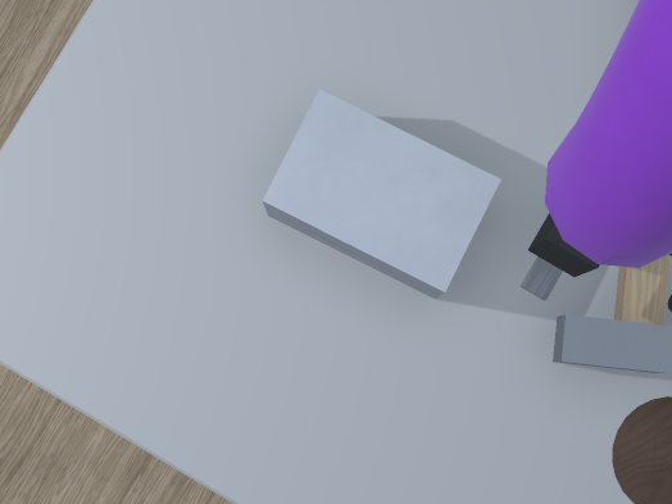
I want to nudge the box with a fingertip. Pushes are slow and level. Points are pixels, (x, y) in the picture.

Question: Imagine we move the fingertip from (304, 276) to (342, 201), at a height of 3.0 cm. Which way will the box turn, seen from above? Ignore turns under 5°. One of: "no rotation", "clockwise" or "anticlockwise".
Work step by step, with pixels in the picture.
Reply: In the picture, it goes mostly up.
The center of mass is at (379, 198).
The push's line passes left of the center of mass.
Pushing up, left of the center of mass, turns it clockwise.
Answer: clockwise
